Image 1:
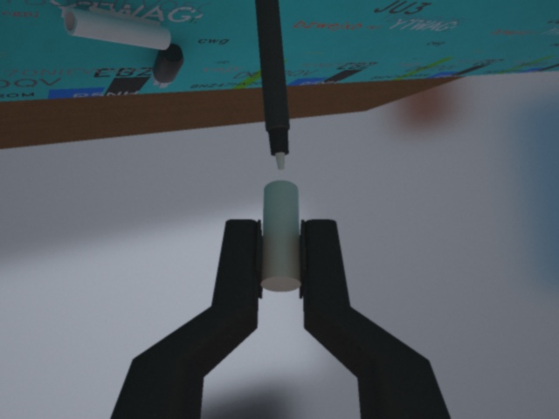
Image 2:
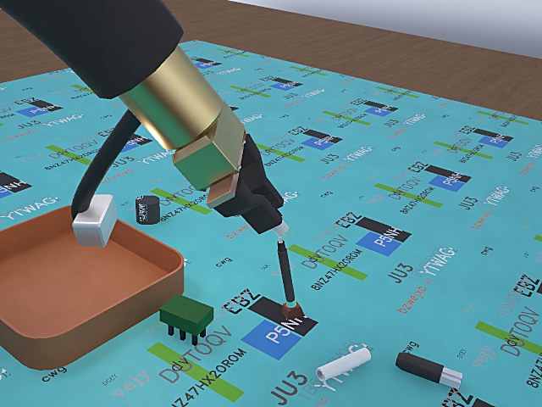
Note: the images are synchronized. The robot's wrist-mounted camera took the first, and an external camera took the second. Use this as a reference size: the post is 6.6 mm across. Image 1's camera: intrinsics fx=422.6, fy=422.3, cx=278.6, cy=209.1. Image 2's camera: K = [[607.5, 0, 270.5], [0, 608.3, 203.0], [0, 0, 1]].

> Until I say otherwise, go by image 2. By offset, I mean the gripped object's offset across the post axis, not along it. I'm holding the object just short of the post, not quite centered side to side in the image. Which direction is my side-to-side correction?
Leftward.

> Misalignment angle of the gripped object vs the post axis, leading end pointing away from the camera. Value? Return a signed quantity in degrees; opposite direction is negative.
0

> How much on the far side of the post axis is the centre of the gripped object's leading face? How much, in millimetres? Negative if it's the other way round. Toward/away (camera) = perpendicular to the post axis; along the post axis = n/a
-1

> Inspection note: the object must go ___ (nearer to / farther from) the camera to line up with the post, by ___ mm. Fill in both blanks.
Farther from, 1 mm

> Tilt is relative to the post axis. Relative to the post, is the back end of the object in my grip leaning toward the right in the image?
No
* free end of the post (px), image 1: (281, 169)
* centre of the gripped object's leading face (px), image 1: (281, 190)
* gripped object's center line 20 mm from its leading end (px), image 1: (280, 243)
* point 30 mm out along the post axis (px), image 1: (289, 261)
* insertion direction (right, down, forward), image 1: [-0.08, -0.99, 0.13]
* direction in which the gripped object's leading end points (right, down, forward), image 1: [0.00, -0.84, 0.54]
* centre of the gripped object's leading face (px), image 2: (282, 231)
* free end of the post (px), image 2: (279, 237)
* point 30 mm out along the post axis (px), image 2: (274, 207)
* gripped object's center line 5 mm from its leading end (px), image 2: (279, 227)
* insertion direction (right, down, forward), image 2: [0.15, 0.83, 0.54]
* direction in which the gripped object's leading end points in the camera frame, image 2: [0.56, 0.67, 0.49]
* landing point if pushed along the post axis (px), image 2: (283, 237)
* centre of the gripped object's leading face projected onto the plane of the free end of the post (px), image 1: (279, 171)
